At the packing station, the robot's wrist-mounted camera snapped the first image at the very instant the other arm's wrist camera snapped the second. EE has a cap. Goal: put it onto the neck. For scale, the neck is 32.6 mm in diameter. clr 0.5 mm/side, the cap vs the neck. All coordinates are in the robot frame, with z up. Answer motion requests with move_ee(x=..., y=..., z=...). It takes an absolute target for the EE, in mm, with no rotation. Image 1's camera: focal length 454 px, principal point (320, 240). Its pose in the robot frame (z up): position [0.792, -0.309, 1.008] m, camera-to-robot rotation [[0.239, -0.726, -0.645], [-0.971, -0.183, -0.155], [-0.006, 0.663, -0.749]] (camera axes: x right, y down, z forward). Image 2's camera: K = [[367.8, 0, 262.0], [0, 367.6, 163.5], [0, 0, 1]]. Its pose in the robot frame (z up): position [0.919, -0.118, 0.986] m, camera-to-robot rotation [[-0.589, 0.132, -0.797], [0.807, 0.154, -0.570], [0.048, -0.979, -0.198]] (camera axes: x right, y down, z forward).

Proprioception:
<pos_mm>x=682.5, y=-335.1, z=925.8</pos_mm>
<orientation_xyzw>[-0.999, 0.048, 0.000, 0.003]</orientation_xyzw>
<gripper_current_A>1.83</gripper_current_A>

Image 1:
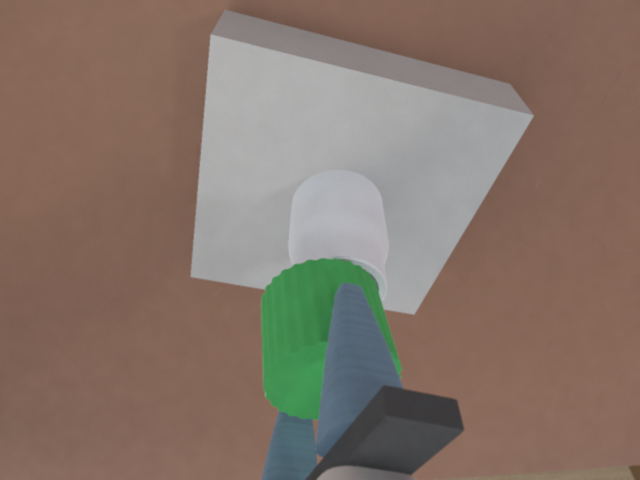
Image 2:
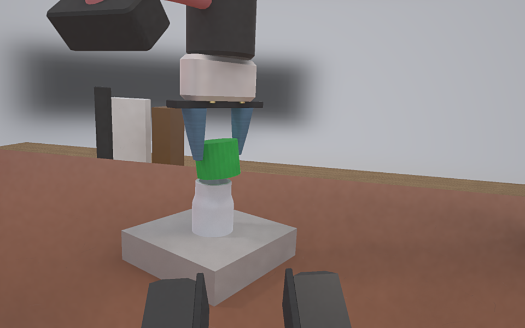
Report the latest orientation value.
[-0.999, 0.048, 0.000, 0.003]
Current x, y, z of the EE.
x=682.5, y=-335.1, z=925.8
